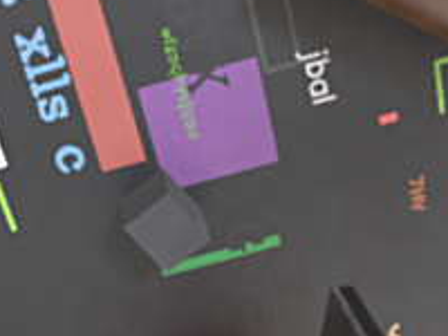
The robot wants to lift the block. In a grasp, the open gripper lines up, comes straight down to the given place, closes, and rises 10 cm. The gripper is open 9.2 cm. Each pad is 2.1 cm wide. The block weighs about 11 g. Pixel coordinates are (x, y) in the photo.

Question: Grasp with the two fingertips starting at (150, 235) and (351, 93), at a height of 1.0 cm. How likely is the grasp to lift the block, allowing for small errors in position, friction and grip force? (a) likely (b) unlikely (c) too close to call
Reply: c
